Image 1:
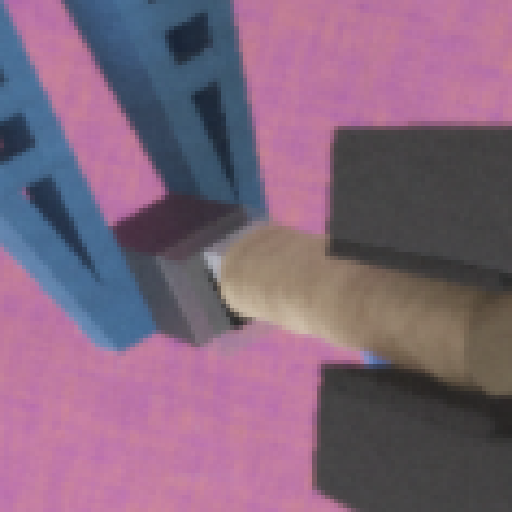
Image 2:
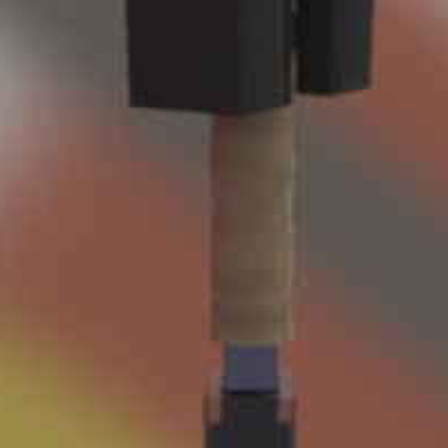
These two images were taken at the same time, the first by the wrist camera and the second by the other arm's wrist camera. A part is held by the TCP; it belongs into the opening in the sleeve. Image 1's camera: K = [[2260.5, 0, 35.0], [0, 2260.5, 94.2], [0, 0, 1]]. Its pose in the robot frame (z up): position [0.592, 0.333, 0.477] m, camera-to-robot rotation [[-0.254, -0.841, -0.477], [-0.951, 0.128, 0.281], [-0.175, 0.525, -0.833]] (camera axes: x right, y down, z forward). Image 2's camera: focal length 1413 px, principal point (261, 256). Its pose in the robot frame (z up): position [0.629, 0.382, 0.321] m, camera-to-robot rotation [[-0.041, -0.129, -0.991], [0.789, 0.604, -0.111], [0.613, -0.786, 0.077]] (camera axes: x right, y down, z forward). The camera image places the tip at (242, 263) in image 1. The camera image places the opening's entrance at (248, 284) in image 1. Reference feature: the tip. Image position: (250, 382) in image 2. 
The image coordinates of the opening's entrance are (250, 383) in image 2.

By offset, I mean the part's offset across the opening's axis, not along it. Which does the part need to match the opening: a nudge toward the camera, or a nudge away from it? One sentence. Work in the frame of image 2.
It needs a nudge away from the camera.
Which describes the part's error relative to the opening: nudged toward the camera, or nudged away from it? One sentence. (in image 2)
It's nudged toward the camera.
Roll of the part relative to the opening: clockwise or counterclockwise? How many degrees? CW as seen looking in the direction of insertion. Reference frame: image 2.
0°
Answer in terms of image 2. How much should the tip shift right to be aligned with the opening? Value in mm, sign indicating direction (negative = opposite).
0.0
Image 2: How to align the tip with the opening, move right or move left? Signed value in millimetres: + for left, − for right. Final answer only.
0.0
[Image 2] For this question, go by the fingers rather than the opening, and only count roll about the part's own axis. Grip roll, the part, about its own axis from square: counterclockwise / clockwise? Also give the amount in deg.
30° counterclockwise
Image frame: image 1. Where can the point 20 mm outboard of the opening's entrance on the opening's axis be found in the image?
(352, 312)
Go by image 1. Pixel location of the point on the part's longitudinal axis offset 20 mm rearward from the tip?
(347, 293)
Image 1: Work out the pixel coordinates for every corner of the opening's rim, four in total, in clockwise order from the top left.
(205, 270), (263, 236), (292, 297), (234, 331)
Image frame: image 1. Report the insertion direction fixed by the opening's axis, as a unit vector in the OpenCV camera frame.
[-0.31, -0.03, 0.95]
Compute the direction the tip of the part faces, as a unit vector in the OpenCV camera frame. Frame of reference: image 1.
[-0.32, -0.04, 0.95]
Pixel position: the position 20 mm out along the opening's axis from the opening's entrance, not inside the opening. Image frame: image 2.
(251, 195)
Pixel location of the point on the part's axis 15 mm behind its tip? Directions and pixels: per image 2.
(251, 239)
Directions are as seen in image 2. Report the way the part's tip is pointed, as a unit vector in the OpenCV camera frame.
[-0.01, 0.98, 0.21]
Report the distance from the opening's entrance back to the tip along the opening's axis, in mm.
0.8
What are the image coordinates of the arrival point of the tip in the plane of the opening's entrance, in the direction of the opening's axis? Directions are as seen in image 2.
(250, 390)
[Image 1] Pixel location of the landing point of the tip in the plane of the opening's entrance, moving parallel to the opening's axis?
(238, 262)
